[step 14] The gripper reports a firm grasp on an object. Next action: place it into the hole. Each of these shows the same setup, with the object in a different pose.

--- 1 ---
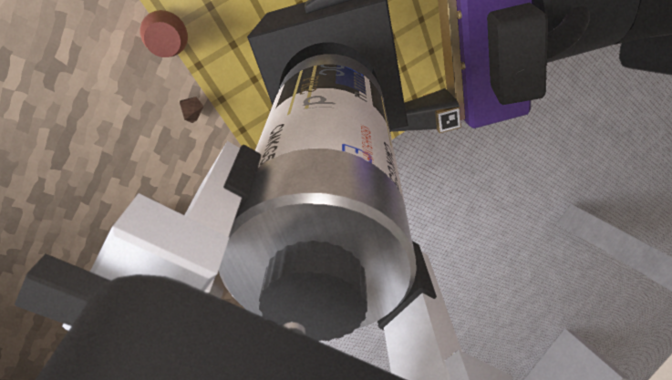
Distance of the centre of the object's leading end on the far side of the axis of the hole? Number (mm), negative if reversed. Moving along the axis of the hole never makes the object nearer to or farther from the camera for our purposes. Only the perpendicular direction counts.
-3.0
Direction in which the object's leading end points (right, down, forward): [0.04, -0.56, 0.83]

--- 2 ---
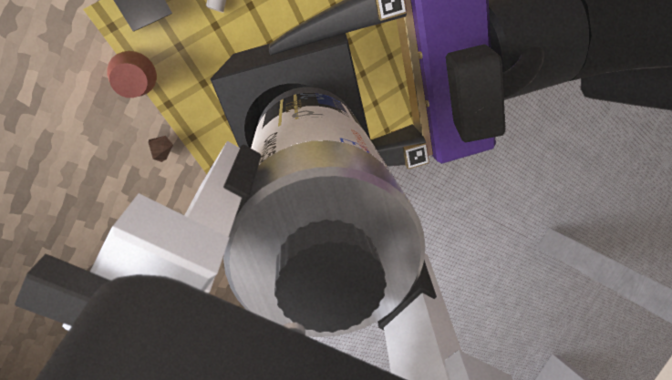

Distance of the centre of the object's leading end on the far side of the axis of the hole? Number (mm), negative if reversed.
-3.9
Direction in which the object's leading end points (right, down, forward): [-0.09, -0.39, 0.92]

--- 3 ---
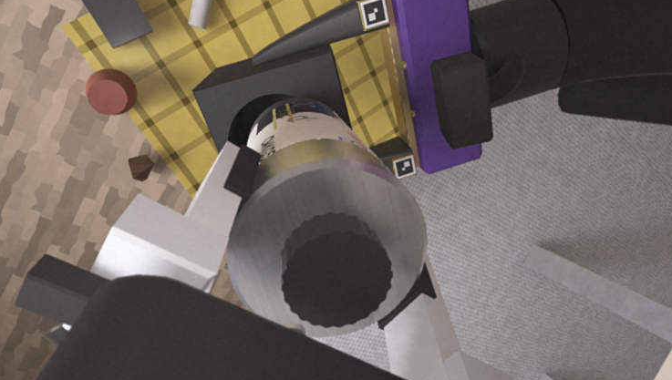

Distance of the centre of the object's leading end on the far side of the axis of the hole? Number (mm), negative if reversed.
-1.8
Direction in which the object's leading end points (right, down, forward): [-0.14, -0.33, 0.93]

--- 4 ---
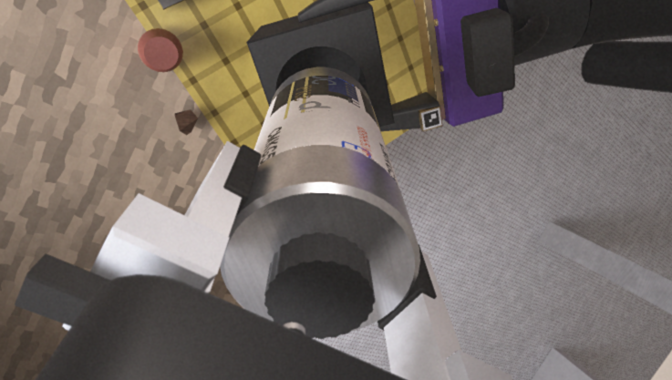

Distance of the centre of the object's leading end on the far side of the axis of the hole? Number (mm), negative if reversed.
0.0
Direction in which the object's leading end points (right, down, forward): [-0.01, -0.50, 0.87]
